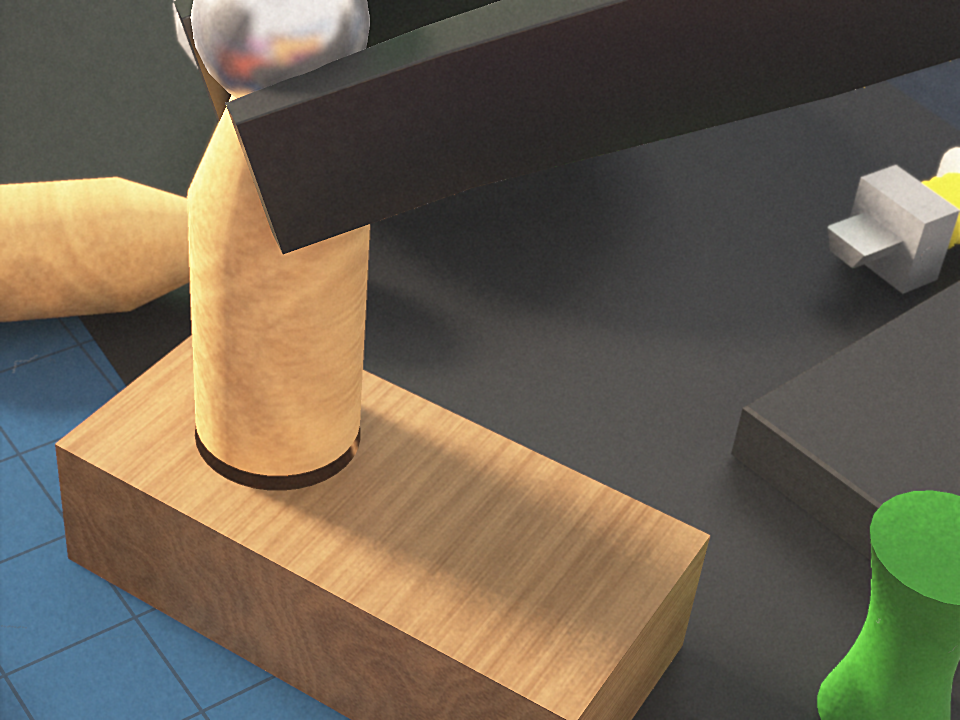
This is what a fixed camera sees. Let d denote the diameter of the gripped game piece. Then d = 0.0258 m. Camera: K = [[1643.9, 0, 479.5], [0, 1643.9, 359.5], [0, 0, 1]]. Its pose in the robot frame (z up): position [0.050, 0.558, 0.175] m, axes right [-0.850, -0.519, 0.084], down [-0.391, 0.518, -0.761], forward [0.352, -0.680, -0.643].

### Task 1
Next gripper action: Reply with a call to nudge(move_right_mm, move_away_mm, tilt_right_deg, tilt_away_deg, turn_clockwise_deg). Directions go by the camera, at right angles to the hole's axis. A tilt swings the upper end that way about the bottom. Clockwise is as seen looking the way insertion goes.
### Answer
nudge(0.0, 0.0, 0, 0, 0)
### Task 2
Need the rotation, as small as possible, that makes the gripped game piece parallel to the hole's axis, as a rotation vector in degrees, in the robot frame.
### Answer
[0, 0, 0]
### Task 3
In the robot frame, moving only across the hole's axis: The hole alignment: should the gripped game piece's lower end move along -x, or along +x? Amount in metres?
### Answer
0.000 m
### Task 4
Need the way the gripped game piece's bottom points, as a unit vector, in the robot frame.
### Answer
[0.00, 0.00, -1.00]
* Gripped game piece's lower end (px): (278, 420)
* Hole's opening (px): (278, 432)
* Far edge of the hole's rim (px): (278, 378)
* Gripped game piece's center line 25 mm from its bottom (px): (279, 296)
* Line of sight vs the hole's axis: 47°
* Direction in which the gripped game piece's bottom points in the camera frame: [-0.08, 0.76, 0.64]
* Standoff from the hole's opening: 0.002 m
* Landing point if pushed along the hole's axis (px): (278, 432)
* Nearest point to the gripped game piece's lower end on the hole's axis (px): (278, 420)
